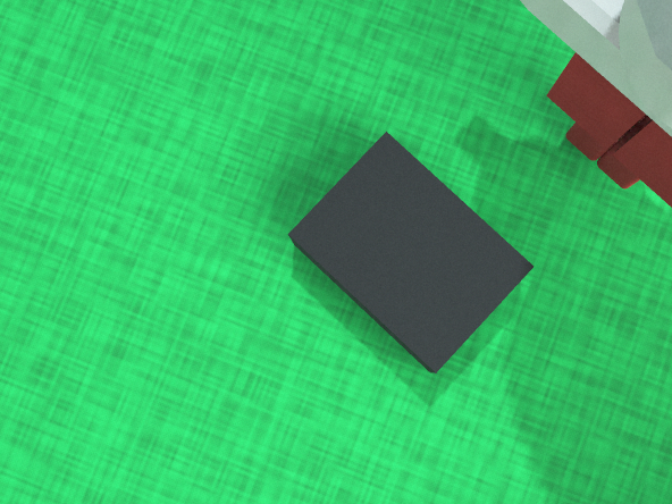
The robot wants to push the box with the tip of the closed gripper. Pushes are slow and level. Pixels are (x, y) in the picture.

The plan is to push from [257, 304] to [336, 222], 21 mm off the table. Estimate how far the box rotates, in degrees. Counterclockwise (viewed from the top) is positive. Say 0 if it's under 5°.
-22
